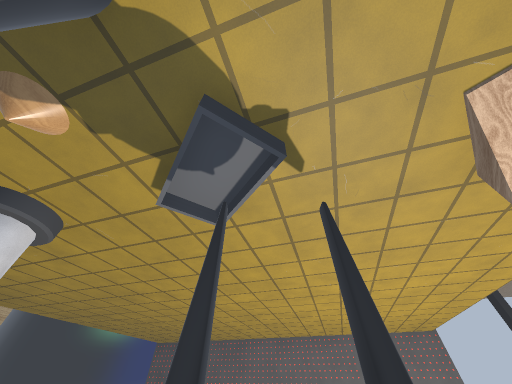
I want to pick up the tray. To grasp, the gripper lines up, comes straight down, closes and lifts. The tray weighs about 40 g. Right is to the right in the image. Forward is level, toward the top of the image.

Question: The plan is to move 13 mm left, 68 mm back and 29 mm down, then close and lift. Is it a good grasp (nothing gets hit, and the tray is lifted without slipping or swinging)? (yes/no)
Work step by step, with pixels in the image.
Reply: Open fingertips: (225, 224) and (290, 224)
Their height above the table: 7 mm
Way in: clear.
Between the pads: nothing. They close 7 mm to the side of it.
Answer: no

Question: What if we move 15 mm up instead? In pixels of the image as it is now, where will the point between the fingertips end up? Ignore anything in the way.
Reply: (275, 220)

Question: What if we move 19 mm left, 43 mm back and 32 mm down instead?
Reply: (251, 208)

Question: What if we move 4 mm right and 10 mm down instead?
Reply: (277, 196)

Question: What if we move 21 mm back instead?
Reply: (272, 221)
